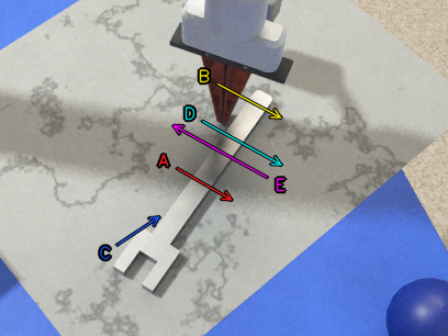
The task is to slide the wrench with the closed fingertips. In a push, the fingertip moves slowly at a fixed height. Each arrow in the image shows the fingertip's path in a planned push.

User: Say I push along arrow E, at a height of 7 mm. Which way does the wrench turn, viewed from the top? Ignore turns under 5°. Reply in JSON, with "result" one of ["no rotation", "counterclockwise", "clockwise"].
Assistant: {"result": "counterclockwise"}
